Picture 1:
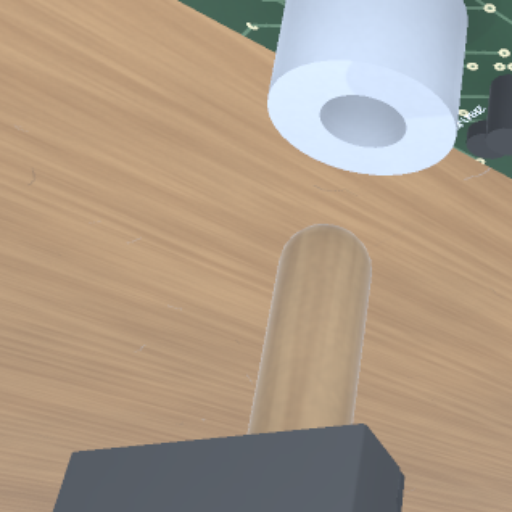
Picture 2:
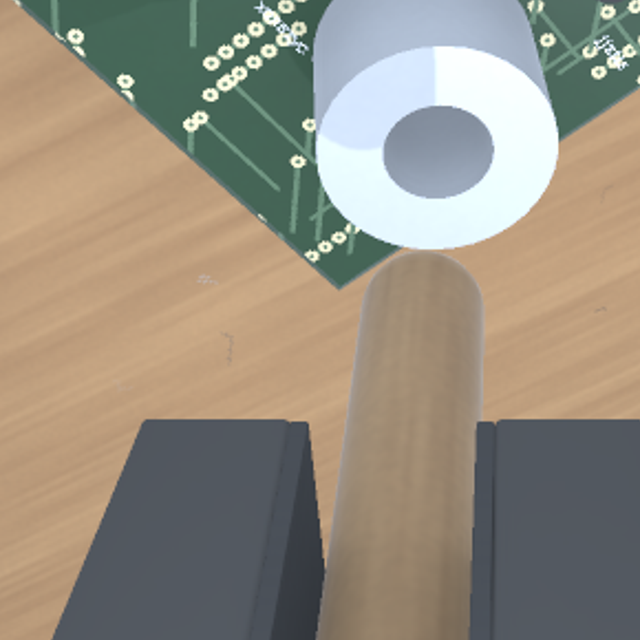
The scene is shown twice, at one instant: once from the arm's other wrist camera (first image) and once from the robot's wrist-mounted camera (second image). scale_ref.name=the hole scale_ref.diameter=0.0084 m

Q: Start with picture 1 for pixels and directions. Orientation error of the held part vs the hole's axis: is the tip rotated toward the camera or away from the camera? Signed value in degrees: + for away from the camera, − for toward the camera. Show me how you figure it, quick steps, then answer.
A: If it were straight, the held part would be seen about 60° from end-on
It's seen about 53° from end-on
Its back end leans 60 - 53 = 7° toward the camera, so its tip points away from the camera
Answer: 7
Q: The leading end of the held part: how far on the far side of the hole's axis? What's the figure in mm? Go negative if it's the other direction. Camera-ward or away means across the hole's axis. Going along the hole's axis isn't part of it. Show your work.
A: Picture 1: tip at (331, 234), hole at (363, 122)
Picture 2: tip at (425, 276), hole at (438, 153)
Let g be the gap along the axis, d the offset away from picture 1's camera, and s the offset to the right in picture 1
s ≈ -1.4 mm
In picture 1 it looks 10.4 mm out along the axis: 0.81 g + 0.58 d = 10.4
In picture 2 it looks -2.1 mm across the axis (right is positive): 0.84 d + 0.54 s = -2.1
Solving: g = 14.0 mm, d = -1.6 mm
Answer: -1.6
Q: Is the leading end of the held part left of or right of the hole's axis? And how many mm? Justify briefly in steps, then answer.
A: Tip at (331, 234), hole at (363, 122)
Gap along the axis ≈ 13.9 mm
Pushed straight in, it lands at (350, 109)
Its miss has a component of 15.1 px left
Scale that way ≈ 10.68 px/mm
Offset = 15.1 / 10.68 = 1.4 mm
Answer: 1.4 mm left
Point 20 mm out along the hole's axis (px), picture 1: (337, 303)
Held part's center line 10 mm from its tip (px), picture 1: (317, 325)
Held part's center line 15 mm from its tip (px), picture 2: (414, 423)
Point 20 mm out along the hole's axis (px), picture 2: (464, 326)
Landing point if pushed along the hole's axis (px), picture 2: (411, 161)
